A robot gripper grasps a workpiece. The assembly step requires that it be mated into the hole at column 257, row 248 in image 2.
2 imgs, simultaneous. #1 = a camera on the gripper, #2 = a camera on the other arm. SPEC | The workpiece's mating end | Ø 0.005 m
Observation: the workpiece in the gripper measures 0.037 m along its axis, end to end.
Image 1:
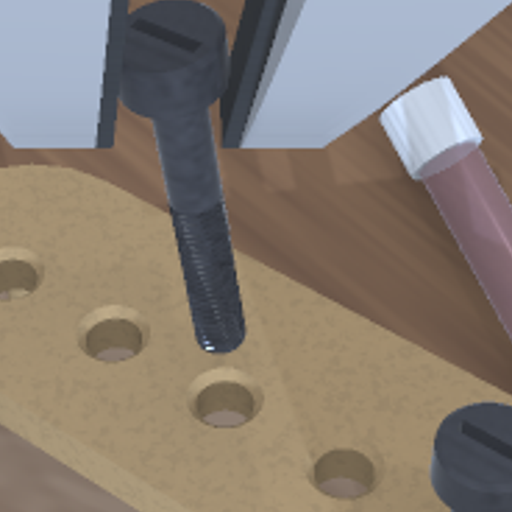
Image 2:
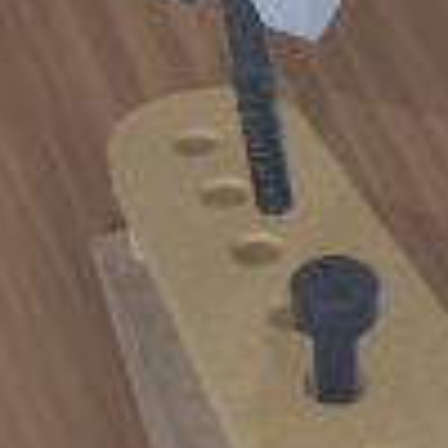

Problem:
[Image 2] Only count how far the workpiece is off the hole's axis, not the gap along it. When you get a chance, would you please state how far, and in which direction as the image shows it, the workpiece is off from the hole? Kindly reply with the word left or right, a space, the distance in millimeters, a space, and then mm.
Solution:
right 2.6 mm
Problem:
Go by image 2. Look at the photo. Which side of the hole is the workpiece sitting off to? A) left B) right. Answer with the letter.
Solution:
B
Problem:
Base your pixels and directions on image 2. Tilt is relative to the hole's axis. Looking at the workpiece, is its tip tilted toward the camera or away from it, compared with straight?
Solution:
toward
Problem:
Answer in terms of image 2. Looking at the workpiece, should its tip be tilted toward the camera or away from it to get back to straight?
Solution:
away
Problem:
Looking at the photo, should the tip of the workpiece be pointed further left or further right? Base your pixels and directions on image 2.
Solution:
It should be pointed further left.
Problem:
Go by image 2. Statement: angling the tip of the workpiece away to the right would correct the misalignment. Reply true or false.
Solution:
false
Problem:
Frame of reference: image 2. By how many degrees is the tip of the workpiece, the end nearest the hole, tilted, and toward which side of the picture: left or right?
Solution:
6° to the right
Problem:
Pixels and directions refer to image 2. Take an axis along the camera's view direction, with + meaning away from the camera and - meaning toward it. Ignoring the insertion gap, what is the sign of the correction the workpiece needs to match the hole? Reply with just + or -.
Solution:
-
